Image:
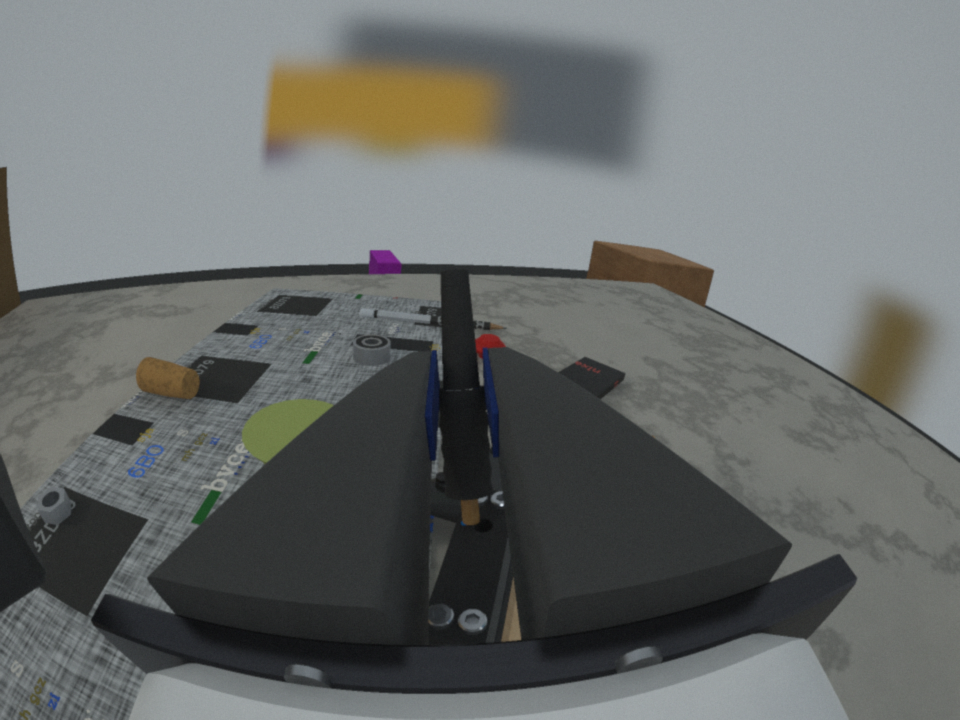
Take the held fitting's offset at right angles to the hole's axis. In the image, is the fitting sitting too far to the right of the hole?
No
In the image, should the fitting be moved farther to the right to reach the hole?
Yes
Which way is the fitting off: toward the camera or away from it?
Away from the camera, 0.9 mm.
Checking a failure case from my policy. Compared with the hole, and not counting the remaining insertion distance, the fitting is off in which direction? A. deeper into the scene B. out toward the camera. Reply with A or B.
A
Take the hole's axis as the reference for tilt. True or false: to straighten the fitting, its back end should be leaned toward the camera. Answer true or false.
true
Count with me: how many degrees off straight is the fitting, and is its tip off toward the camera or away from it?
21 degrees, toward the camera.
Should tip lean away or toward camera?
away
